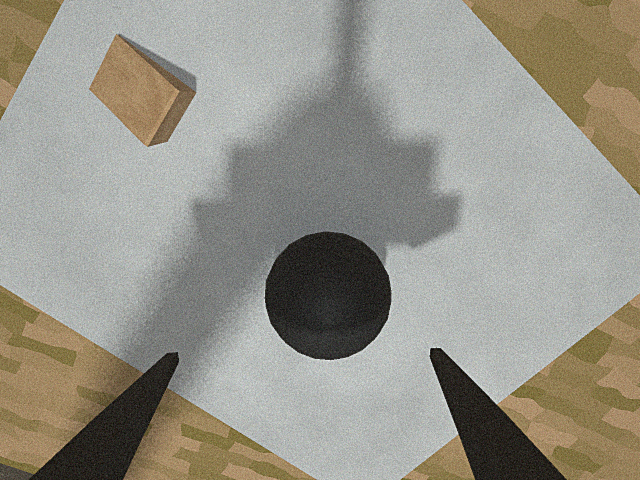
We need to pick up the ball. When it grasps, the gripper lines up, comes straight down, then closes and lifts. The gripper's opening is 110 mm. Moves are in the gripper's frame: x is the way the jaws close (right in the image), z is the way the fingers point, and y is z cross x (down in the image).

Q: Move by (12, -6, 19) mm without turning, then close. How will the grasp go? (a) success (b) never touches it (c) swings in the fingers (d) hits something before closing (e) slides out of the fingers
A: e

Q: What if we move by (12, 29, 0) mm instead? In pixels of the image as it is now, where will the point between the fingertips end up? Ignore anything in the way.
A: (332, 406)

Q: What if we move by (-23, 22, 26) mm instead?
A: (263, 359)

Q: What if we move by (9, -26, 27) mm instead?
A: (322, 273)

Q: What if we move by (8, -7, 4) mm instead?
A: (321, 334)
